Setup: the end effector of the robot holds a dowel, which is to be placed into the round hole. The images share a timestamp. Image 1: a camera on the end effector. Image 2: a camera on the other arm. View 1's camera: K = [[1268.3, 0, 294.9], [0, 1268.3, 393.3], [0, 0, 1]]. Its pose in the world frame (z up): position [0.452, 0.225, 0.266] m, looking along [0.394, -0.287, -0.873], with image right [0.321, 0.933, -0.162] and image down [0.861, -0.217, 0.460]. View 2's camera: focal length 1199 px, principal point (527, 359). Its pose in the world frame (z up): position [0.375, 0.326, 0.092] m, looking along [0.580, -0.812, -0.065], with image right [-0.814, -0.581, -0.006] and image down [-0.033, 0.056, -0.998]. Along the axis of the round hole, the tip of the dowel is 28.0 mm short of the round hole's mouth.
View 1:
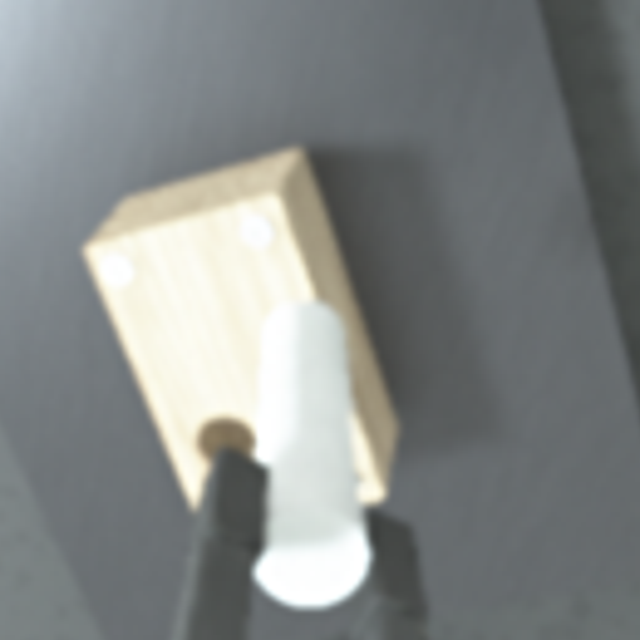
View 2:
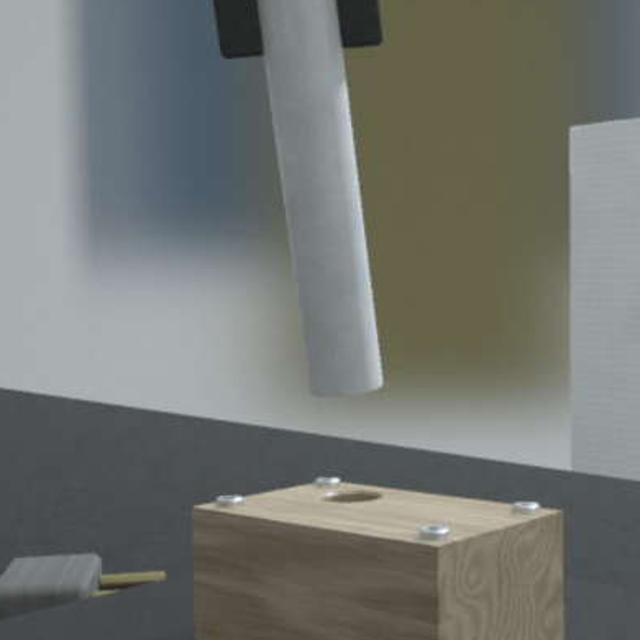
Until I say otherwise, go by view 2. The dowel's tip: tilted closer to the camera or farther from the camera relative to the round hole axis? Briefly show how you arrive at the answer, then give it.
If it were straight, the dowel would be seen about 85° from end-on
It's seen about 77° from end-on
Its tail end leans 85 - 77 = 8° closer to the camera, so its tip points farther from the camera
Final answer: Farther
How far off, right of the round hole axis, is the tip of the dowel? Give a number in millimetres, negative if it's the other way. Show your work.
Tip at (346, 387), round hole at (350, 496)
Gap along the axis ≈ 28.0 mm
Pushed straight in, it lands at (349, 538)
Its miss has a component of 1.9 px left
Scale that way ≈ 4.99 px/mm
Offset = 1.9 / 4.99 = 0.4 mm
Final answer: -0.4
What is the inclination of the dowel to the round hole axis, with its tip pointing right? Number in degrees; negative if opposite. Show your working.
Tip at (346, 387)
50 mm back along its center line: (310, 110)
If it were straight, that would be at (342, 111)
The difference has a component of 31.1 px left
At about 5.72 px/mm, that's 31.1 / 5.72 = 5.4 mm
Its tail end leans asin(5.4 / 50) = 6° that way, so its tip points right
Final answer: +6
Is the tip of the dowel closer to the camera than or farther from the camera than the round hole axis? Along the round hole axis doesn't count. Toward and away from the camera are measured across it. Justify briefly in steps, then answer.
View 2: tip at (346, 387), round hole at (350, 496)
View 1: tip at (305, 337), round hole at (228, 445)
Let g be the gap along the axis, d the offset away from view 2's camera, and s the offset to the right in view 2
s ≈ -0.4 mm
In view 2 it looks 19.8 mm out along the axis: 0.98 g + 0.18 d = 19.8
In view 1 it looks -22.0 mm out along the axis: 0.54 g + 0.84 d - 0.09 s = -22.0
Solving: g = 28.4 mm, d = -44.5 mm
Final answer: Closer
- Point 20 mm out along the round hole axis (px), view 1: (206, 496)
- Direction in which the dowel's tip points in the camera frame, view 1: [0.00, -0.40, 0.92]
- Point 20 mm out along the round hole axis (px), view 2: (348, 406)
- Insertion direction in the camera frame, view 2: [0.01, 1.00, 0.06]
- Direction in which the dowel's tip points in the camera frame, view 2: [0.09, 0.97, 0.22]
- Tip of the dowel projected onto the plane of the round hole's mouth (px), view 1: (328, 274)
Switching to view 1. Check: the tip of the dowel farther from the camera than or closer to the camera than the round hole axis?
Closer
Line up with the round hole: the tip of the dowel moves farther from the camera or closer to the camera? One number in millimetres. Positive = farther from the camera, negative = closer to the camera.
+43.7
